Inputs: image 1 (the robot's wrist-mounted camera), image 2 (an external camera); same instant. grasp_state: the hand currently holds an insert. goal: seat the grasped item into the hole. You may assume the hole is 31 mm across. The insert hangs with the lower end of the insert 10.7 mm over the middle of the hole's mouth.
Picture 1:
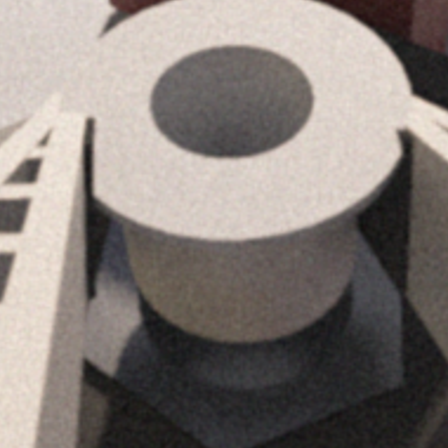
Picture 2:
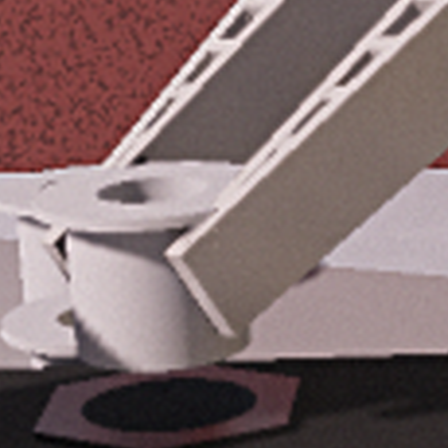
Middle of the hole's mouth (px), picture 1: [243, 289]
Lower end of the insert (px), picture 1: [240, 243]
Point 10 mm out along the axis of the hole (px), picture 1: [240, 246]
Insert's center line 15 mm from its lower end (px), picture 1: [235, 169]
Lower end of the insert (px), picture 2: [163, 345]
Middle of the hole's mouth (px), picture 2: [168, 404]
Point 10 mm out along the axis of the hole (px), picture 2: [164, 349]
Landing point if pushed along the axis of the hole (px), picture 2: [168, 404]
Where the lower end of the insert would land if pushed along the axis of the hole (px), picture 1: [244, 289]
